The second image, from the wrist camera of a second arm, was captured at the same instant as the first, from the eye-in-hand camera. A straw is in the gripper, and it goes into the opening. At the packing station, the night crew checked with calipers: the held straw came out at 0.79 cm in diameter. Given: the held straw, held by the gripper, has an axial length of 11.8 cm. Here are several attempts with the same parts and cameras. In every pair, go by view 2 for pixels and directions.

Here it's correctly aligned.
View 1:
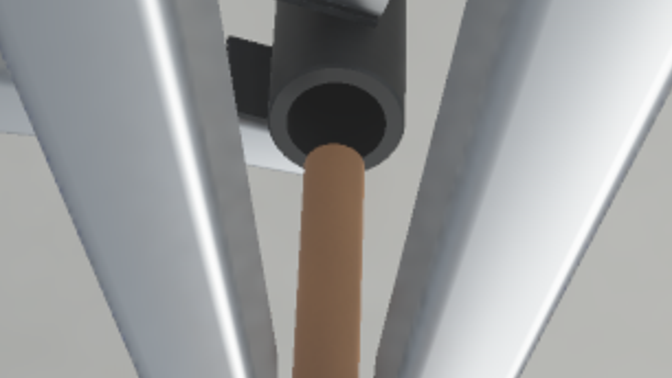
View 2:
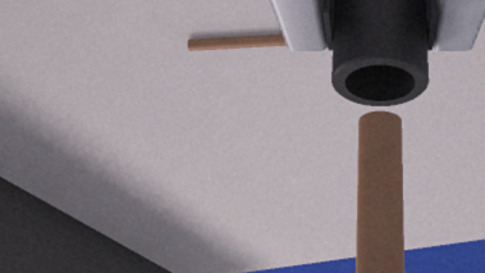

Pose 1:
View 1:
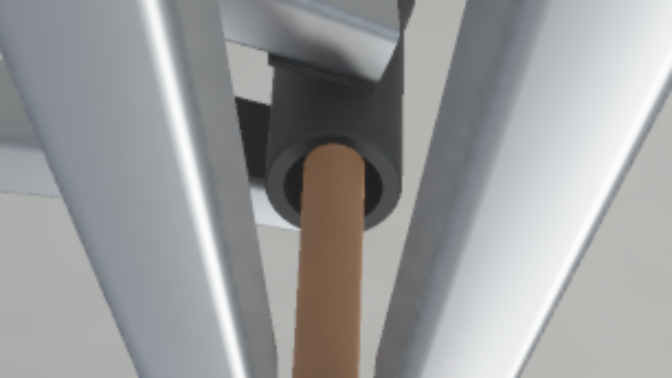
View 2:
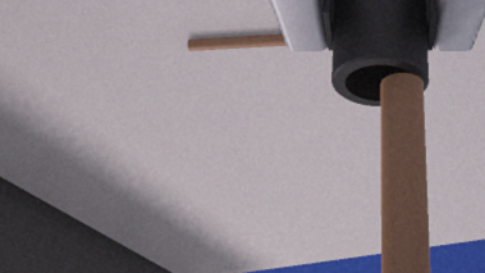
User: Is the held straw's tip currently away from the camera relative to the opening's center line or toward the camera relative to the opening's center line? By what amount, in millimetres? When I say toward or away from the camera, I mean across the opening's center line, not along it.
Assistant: Toward, 1.2 mm

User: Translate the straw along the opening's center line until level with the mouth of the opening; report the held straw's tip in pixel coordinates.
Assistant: (402, 80)

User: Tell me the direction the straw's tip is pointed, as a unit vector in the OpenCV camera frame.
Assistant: [0.00, -0.85, 0.53]

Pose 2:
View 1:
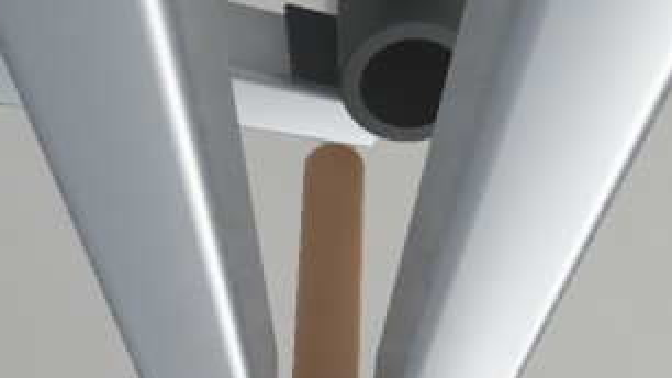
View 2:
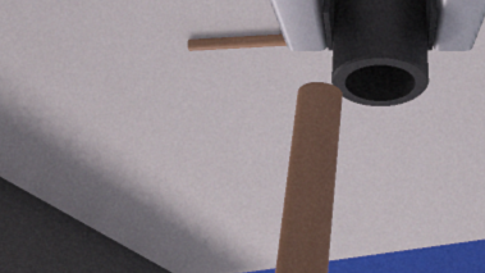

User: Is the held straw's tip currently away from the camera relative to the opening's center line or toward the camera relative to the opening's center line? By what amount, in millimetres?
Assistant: Toward, 6.1 mm

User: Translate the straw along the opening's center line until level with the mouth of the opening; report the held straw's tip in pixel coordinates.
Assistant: (321, 64)

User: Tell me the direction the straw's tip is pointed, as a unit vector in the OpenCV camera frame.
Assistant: [0.04, -0.83, 0.56]

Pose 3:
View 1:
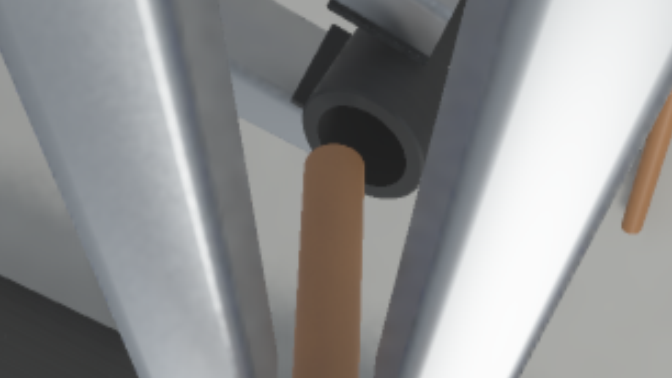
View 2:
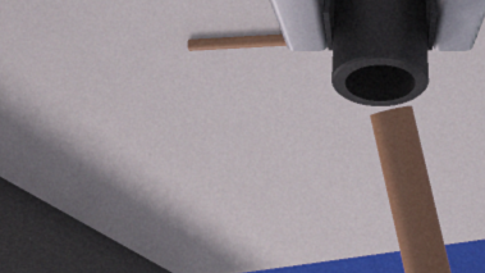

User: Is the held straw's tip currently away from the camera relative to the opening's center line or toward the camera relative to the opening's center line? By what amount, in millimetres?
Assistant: Toward, 1.3 mm

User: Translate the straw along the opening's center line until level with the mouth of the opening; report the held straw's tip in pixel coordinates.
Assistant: (390, 80)

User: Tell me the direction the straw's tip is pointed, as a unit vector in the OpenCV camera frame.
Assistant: [-0.22, -0.96, 0.15]
